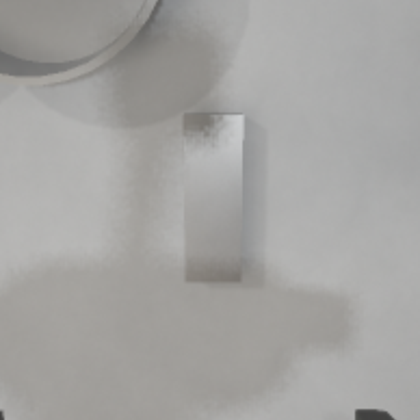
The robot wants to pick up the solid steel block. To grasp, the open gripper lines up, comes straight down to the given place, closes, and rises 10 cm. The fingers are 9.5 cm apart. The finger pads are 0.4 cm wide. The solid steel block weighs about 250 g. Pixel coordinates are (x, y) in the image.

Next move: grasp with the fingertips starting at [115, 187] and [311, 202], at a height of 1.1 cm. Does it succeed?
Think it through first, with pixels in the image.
Way in: clear.
The fingers overlap it by 0.3 cm from their tips.
Width at the pads: 2.7 cm
Once gripped, the pads press on it about 5° from head-on.
Weight: about 250 g
Center of mass: [213, 198], 0.3 cm horizontally from the middle of where it's gripped
The pads can hold that.
Answer: Yes.
